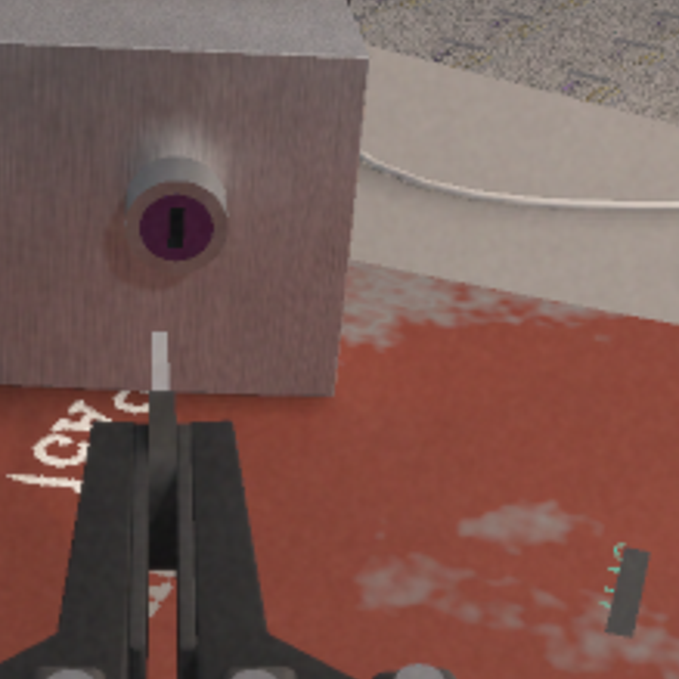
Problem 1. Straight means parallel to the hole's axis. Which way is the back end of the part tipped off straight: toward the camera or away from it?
The back end is tipped toward the camera.

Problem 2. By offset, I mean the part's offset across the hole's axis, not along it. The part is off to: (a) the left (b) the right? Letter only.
a

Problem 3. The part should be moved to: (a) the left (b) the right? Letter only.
b

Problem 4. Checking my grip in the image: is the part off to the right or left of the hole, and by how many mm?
Left, 3.0 mm

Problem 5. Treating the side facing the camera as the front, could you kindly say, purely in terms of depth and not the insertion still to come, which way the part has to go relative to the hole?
Toward the back

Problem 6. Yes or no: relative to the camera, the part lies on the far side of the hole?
No

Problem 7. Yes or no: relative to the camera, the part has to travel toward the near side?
No
